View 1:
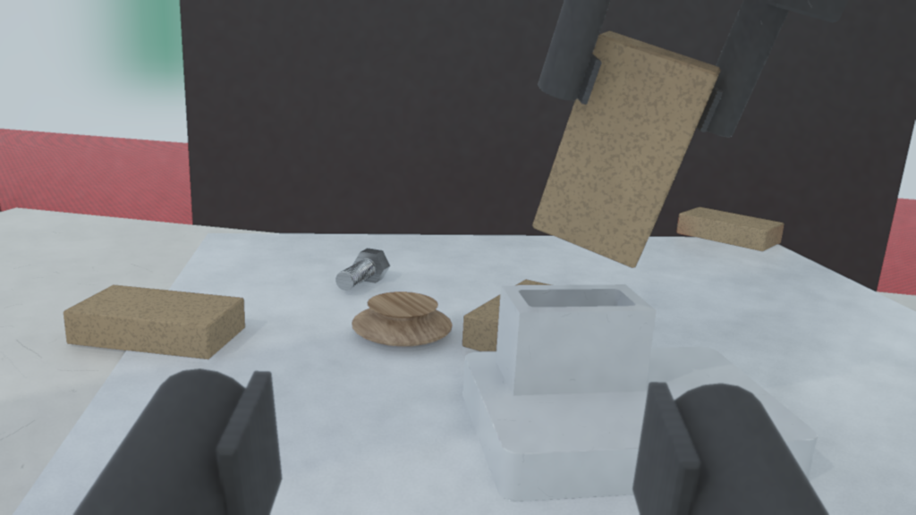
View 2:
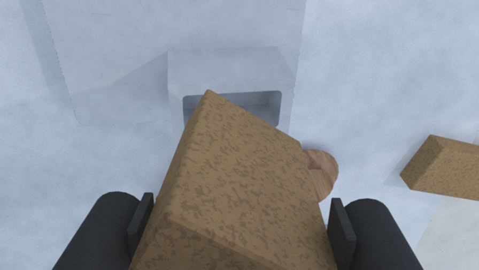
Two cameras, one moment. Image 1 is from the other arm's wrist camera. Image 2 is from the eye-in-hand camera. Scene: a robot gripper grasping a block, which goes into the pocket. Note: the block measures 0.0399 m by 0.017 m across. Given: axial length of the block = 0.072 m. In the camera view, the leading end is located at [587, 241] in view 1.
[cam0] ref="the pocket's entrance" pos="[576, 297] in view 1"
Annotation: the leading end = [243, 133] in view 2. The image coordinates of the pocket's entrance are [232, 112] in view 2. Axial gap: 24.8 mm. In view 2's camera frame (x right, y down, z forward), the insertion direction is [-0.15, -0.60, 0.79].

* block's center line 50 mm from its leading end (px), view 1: [636, 113]
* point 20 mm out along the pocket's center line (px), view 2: [239, 140]
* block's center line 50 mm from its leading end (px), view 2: [241, 218]
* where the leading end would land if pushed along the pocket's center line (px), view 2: [234, 98]
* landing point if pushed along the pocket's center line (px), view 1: [580, 303]

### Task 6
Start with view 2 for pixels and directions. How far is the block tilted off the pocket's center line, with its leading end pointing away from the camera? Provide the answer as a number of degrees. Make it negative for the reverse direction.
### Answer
14

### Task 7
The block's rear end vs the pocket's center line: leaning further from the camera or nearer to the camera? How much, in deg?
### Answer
nearer, 14°

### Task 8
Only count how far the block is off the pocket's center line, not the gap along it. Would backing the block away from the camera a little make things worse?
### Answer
No

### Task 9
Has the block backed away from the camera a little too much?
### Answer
No

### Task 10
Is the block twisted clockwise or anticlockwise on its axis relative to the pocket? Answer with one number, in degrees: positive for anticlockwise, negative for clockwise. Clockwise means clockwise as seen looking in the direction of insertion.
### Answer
-31

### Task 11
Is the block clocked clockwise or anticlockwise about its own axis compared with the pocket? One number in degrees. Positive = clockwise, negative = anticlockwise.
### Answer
31

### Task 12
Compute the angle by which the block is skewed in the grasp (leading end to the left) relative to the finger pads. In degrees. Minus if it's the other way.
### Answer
0

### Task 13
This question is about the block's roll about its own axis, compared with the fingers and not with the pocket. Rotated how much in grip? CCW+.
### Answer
-30°

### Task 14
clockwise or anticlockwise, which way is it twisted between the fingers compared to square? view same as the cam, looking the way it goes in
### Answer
clockwise

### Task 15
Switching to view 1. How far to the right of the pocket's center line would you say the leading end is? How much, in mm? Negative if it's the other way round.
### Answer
1.9

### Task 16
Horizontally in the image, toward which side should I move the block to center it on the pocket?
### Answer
The left.
